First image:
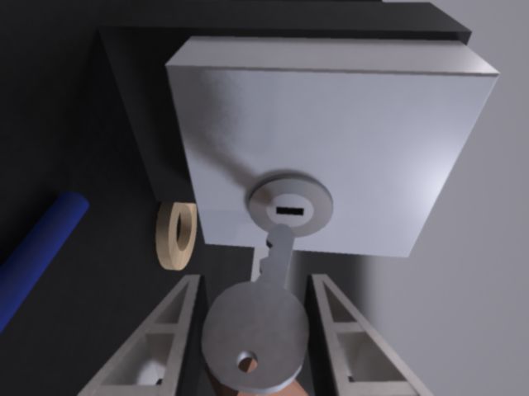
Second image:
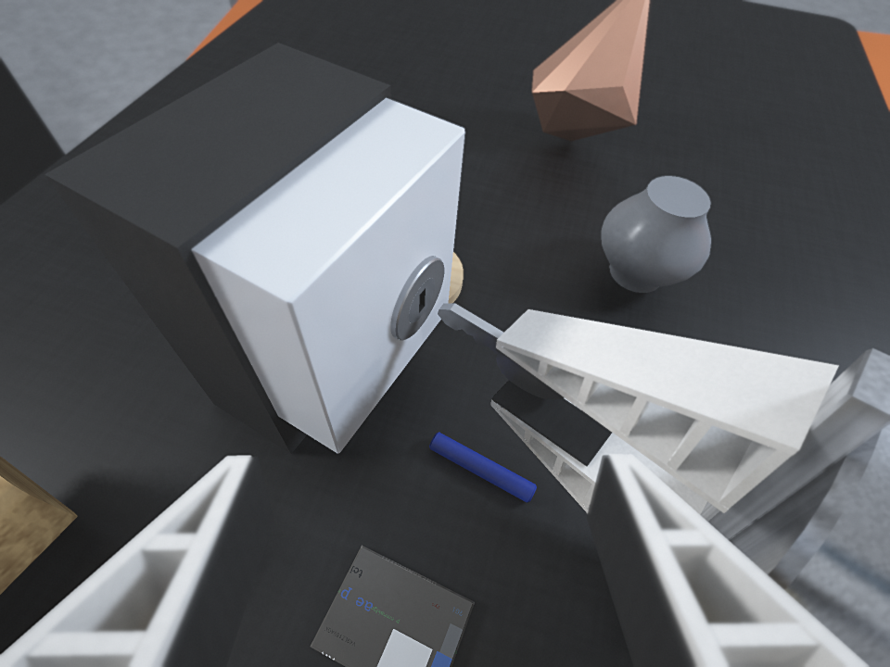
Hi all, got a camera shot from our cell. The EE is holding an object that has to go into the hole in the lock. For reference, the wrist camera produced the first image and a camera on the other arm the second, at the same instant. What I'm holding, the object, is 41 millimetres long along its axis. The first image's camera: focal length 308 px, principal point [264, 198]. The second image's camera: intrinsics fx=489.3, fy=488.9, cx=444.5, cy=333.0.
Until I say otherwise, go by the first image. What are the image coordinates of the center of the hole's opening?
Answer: [289, 211]
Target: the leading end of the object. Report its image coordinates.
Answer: [283, 227]
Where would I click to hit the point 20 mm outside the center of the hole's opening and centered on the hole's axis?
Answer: [287, 269]
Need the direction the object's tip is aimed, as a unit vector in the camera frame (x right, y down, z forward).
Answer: [0.23, -0.67, 0.71]
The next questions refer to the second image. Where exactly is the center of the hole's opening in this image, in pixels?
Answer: [422, 300]
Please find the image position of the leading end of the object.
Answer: [440, 308]
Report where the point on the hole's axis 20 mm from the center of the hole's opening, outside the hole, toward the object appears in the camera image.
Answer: [486, 333]
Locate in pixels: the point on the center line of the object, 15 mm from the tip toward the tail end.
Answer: [487, 336]
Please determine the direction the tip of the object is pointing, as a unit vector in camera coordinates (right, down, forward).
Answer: [-0.85, -0.51, 0.13]
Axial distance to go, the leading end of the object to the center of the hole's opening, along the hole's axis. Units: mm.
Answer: 5 mm
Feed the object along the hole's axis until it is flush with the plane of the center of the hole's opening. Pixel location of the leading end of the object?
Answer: [424, 300]
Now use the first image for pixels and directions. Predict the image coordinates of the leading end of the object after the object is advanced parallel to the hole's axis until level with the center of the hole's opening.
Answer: [284, 214]
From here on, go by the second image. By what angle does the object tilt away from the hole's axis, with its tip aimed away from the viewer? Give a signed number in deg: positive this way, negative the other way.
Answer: -7
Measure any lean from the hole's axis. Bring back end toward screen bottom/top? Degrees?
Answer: Toward screen top, 4°
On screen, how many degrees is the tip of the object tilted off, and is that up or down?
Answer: 4°, up
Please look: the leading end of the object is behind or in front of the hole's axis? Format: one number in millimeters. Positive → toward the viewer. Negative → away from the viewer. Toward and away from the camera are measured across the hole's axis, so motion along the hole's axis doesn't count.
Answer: -2
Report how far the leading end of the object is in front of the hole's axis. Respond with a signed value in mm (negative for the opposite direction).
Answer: -2
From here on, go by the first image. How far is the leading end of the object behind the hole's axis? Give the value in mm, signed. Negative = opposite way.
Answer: 2
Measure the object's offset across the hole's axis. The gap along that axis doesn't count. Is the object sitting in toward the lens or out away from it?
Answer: out
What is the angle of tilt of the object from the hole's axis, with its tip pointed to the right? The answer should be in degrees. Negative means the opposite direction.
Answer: 8
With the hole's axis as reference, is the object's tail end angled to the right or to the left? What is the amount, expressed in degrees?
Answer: Left, 8°
